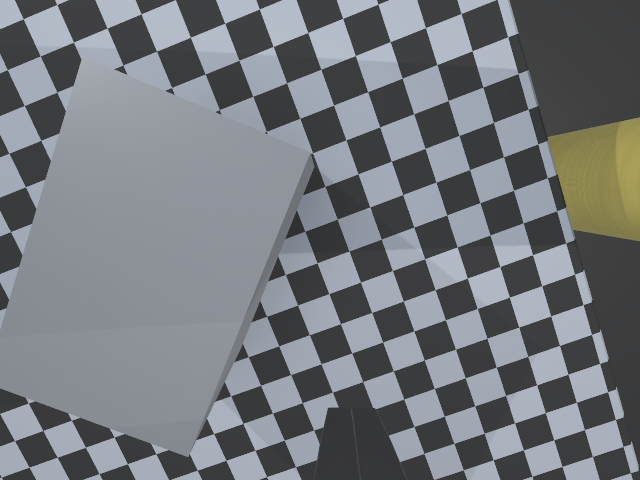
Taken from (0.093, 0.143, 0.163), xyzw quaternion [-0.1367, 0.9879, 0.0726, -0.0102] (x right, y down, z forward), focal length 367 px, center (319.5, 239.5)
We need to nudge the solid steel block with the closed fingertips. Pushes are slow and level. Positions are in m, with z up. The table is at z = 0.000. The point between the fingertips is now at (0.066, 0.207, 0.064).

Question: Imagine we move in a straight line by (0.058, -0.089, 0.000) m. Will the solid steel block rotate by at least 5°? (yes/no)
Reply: yes
